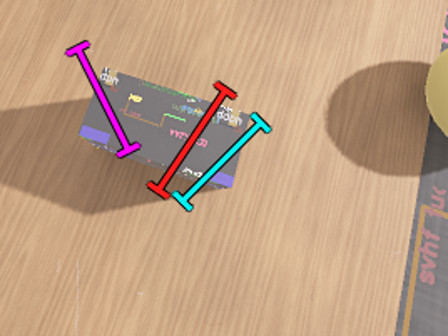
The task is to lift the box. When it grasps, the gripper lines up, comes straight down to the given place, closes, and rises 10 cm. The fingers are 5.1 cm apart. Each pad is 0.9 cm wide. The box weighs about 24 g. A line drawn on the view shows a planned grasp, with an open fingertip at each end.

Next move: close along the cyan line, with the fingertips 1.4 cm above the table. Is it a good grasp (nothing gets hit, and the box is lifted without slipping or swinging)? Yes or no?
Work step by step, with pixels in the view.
Open fingertips: (182, 201) and (260, 122)
Way in: clear.
The fingers overlap it by 4.0 cm from their tips.
They meet a corner or a slope.
That's too steep for friction to hold.
Answer: No
